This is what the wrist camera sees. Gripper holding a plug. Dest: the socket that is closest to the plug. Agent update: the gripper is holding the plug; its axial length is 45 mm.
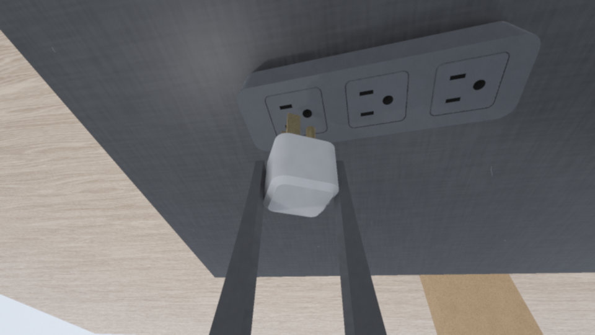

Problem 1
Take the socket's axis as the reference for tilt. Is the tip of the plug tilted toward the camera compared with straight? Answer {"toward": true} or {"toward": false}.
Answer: {"toward": true}
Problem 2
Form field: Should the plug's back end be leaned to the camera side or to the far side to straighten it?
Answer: The back end should be leaned 10° to the camera side.
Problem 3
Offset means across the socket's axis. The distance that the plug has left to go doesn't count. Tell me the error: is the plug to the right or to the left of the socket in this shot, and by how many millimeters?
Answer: To the right, 2.1 millimeters
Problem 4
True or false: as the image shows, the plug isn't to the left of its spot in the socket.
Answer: True
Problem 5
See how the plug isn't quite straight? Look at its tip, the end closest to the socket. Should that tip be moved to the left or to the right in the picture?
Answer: Right
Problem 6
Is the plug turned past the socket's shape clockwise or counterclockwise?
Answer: clockwise
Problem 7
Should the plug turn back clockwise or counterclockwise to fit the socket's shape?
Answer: counterclockwise
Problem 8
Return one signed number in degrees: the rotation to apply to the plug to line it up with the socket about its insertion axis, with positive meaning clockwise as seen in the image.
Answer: -30
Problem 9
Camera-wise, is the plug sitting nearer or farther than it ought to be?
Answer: nearer
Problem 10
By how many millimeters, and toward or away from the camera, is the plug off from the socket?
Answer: 3.2 mm toward the camera.
